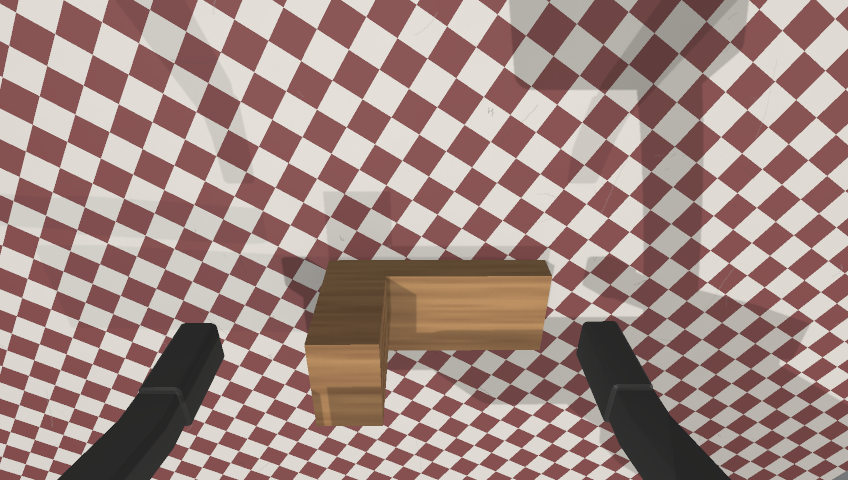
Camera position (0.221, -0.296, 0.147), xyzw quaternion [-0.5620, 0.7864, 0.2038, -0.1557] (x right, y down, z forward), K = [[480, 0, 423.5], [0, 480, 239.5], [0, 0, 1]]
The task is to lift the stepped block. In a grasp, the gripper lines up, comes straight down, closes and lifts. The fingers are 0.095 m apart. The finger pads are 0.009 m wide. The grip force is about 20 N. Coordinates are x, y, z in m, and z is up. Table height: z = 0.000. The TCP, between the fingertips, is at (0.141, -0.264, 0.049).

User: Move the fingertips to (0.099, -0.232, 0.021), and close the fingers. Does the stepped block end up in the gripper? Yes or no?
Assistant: No

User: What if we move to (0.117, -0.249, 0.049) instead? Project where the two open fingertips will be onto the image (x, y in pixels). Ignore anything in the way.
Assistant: (216, 412) and (539, 410)

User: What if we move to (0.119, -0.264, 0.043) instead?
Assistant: (265, 379) and (585, 376)

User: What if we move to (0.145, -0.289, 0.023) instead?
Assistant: (318, 250) and (632, 250)

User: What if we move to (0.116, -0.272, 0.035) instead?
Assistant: (300, 360) and (602, 358)

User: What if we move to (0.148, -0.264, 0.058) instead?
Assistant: (192, 344) and (584, 342)
